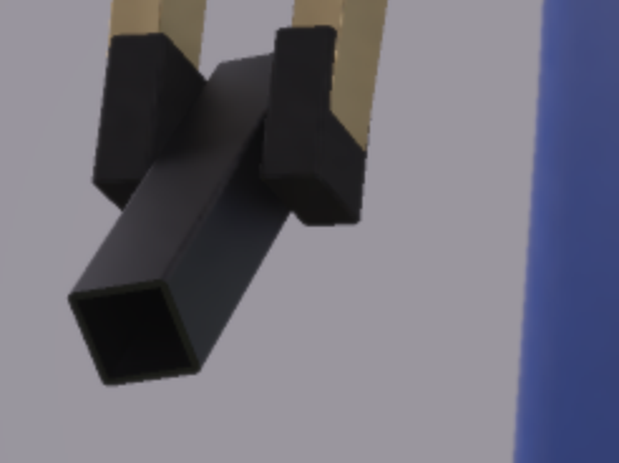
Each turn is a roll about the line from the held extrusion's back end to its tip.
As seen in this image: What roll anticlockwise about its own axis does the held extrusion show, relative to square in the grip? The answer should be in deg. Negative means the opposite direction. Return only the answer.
8

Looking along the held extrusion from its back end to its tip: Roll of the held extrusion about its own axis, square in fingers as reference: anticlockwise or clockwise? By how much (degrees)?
8 degrees clockwise

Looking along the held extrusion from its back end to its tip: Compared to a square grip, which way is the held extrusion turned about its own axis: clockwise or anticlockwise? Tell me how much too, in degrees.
8 degrees clockwise
